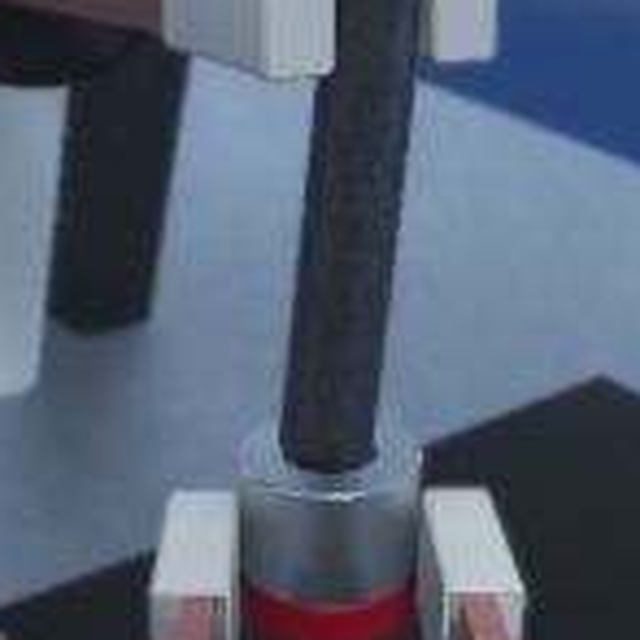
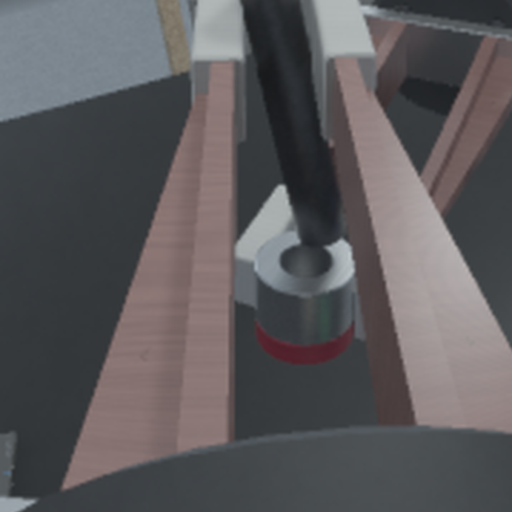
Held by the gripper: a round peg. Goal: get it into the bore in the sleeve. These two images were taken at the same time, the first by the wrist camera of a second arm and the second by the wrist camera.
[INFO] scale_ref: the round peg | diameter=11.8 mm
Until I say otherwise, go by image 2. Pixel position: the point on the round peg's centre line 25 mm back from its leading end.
(303, 150)
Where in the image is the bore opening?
(306, 260)
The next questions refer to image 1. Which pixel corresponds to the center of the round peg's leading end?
(324, 445)
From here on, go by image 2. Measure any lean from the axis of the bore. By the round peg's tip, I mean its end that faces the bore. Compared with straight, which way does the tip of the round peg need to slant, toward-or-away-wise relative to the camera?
Toward the camera
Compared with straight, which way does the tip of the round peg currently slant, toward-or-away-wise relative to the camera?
Away from the camera
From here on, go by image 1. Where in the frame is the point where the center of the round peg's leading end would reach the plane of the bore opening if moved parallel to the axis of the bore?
(324, 476)
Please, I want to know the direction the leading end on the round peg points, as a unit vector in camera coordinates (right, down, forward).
[-0.10, 0.96, 0.25]
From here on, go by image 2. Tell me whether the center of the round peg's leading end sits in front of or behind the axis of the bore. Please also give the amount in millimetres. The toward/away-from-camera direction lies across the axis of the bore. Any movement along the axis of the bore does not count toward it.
6 mm behind
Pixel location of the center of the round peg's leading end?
(321, 229)
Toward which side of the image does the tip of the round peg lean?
Right
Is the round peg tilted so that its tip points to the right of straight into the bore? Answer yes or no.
yes
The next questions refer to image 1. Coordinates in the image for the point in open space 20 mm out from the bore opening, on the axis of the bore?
(329, 306)
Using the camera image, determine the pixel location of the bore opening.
(329, 451)
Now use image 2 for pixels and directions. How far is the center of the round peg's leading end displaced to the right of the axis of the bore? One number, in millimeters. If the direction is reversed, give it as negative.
3
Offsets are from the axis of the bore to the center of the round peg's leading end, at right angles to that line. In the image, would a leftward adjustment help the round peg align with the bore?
Yes
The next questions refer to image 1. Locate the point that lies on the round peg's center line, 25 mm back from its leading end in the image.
(347, 245)
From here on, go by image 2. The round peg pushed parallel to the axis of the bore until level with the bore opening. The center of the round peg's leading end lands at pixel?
(321, 244)
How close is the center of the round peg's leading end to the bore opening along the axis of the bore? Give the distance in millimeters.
4 mm
